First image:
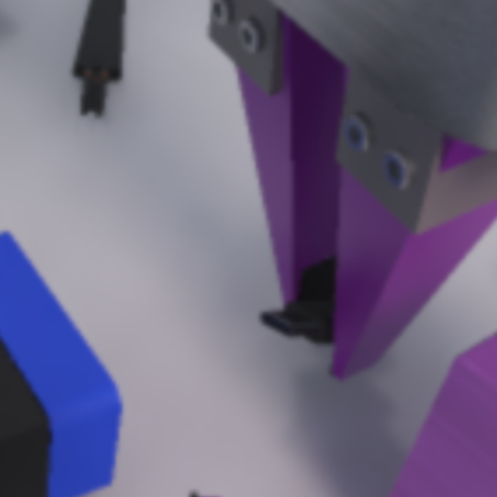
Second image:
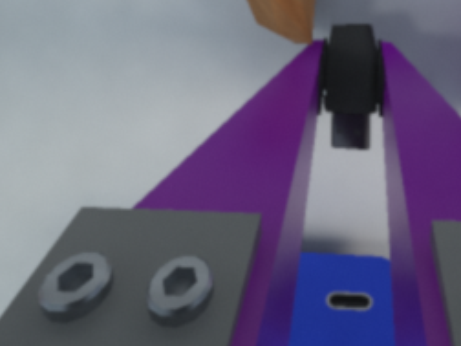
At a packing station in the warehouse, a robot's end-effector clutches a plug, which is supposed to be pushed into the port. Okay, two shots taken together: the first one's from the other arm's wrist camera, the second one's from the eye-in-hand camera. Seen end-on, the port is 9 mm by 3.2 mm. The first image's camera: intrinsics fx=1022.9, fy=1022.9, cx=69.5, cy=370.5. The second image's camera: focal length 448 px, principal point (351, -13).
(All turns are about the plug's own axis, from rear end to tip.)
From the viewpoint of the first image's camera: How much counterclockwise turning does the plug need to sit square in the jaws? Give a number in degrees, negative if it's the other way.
-20
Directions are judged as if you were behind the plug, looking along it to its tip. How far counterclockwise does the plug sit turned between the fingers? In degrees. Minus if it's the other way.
-20
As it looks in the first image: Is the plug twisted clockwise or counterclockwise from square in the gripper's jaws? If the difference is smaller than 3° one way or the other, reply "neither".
Counterclockwise
